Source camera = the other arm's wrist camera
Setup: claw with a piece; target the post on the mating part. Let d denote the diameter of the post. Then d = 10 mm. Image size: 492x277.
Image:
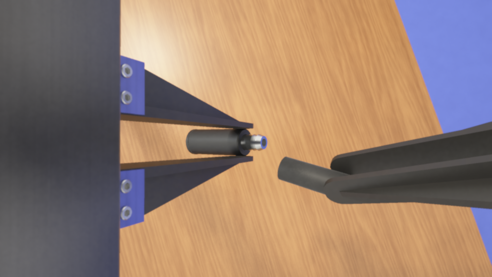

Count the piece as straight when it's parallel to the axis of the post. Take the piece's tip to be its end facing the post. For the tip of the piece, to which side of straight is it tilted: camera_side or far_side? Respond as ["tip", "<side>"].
["tip", "camera_side"]

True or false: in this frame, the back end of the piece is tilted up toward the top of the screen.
False

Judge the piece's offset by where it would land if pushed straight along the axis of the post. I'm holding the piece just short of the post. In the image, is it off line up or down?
down

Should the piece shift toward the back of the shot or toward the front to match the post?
Toward the back
